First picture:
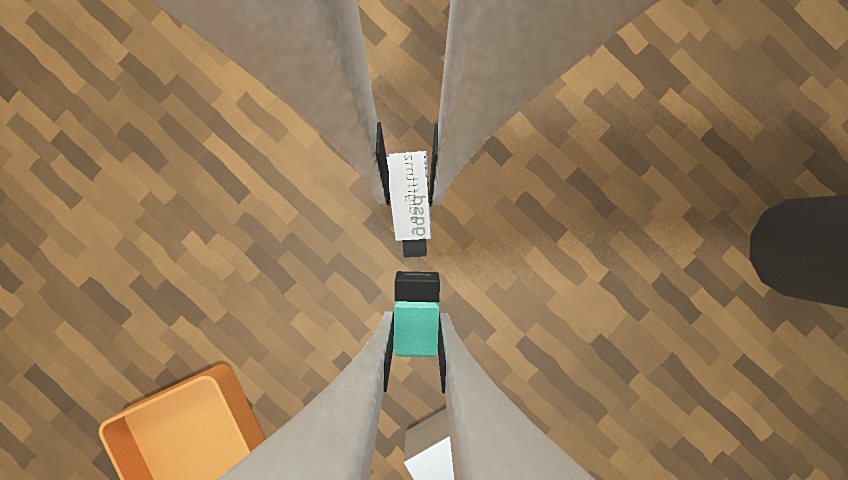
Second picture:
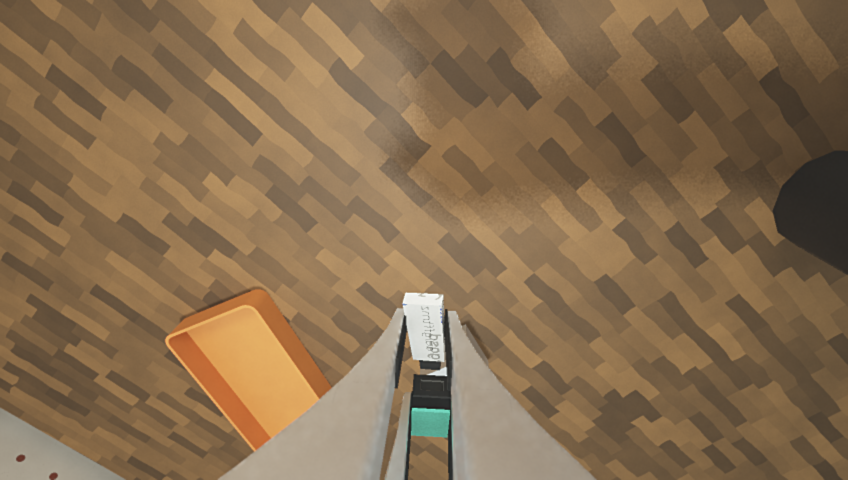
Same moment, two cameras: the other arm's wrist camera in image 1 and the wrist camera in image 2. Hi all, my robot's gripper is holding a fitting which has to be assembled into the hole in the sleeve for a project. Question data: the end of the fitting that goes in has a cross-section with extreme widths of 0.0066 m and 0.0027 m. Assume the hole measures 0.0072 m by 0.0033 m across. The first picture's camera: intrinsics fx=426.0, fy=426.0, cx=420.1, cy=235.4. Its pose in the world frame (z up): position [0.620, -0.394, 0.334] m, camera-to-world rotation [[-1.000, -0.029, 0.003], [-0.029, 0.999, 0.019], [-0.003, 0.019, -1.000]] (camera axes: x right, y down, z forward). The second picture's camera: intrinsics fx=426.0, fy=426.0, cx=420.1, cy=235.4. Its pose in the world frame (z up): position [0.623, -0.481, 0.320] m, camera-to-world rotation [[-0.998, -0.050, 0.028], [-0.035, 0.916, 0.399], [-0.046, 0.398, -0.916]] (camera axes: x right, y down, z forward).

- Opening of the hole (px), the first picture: [417, 275]
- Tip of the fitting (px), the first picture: [415, 255]
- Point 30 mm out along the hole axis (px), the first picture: [420, 169]
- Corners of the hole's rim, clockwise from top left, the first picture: [405, 273], [429, 274], [430, 277], [404, 276]
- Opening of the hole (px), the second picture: [432, 385]
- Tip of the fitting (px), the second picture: [430, 366]
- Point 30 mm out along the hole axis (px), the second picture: [436, 319]
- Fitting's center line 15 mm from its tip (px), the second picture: [427, 334]
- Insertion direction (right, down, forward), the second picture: [-0.03, 0.83, 0.56]
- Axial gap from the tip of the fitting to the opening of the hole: 4.9 mm
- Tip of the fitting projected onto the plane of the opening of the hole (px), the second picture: [430, 376]
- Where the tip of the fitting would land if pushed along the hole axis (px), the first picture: [415, 271]
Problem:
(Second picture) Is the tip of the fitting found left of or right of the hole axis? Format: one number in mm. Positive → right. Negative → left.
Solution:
-0.8
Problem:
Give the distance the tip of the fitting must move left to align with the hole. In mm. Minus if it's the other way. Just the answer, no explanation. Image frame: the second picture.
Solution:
-0.8
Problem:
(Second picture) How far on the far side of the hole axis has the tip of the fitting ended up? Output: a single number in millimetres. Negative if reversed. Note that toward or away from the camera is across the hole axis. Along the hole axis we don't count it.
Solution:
+3.6
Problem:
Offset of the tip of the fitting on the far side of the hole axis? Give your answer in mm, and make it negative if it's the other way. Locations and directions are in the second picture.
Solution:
+3.6
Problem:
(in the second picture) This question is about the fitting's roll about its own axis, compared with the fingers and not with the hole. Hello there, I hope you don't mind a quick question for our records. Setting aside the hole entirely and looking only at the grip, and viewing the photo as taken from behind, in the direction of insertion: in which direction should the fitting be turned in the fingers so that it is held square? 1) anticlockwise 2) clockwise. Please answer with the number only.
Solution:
1
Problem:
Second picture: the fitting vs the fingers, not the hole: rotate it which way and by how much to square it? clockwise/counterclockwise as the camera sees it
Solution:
counterclockwise, 7°
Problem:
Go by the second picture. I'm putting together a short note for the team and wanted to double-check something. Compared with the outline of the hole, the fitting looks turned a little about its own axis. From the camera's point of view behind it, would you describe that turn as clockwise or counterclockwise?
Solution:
Clockwise
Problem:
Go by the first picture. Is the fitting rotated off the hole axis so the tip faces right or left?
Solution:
Right
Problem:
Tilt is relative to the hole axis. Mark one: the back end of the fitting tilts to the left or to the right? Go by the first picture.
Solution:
left
